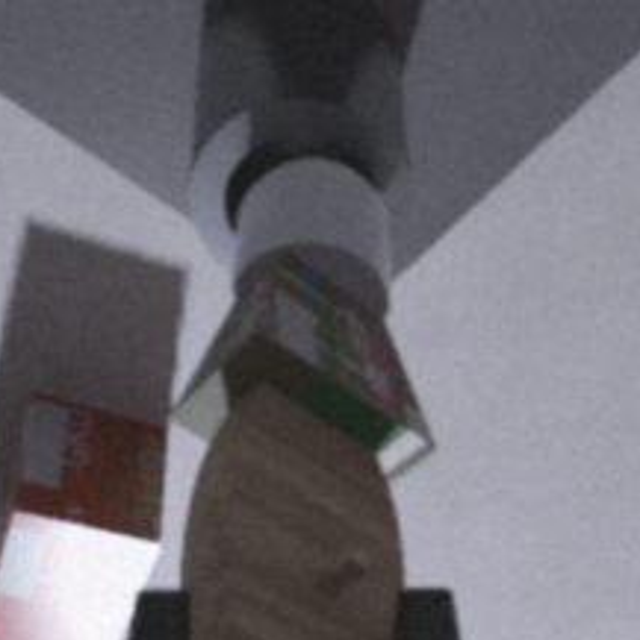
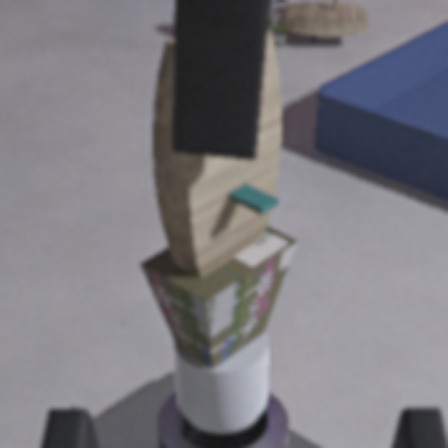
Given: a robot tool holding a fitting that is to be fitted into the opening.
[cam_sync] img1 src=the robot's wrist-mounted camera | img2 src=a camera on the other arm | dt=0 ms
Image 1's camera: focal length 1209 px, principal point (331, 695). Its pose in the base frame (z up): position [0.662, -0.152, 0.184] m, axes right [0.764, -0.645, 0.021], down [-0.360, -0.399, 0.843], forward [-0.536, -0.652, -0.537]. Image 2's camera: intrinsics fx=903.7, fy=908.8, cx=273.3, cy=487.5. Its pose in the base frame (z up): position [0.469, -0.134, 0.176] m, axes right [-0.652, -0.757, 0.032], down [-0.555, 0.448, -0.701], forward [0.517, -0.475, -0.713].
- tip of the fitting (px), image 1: (314, 216)
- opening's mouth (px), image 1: (301, 205)
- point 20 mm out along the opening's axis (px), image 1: (302, 301)
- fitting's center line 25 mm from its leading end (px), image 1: (308, 341)
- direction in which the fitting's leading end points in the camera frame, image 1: [0.02, -0.84, 0.54]
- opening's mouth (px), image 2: (223, 420)
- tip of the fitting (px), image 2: (221, 405)
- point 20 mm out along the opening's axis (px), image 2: (222, 350)
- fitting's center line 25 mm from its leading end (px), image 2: (220, 318)
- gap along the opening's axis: 3.0 mm
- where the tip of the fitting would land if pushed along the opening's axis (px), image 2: (222, 415)
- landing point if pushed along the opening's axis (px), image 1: (314, 203)
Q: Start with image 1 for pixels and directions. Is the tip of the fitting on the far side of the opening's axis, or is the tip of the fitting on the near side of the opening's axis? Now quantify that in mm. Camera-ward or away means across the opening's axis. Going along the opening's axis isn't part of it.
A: 0.3 mm to the near side
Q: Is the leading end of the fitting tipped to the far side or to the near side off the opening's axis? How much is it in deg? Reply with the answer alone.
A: 0°
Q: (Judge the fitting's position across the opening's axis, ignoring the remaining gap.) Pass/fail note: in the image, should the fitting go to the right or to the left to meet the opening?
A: To the left
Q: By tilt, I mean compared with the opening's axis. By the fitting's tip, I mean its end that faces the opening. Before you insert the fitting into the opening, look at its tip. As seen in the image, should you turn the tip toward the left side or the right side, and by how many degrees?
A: The left side, 2 degrees
